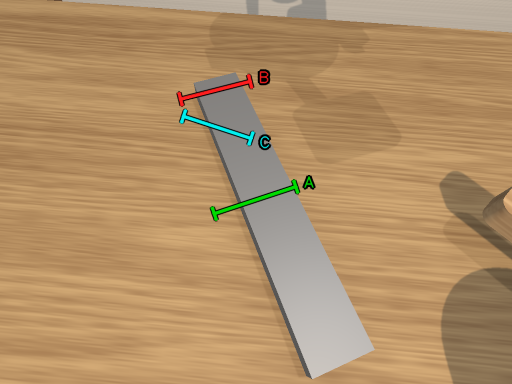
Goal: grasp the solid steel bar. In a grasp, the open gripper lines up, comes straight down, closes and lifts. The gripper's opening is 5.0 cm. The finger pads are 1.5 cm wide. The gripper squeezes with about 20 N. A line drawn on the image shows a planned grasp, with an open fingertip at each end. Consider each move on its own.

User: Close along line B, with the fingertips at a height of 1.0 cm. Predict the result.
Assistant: It swings in the fingers, since they grip too far from its center of mass.

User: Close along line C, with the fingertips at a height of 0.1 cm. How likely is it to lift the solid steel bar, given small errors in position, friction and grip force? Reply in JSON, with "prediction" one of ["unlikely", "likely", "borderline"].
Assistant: {"prediction": "unlikely"}
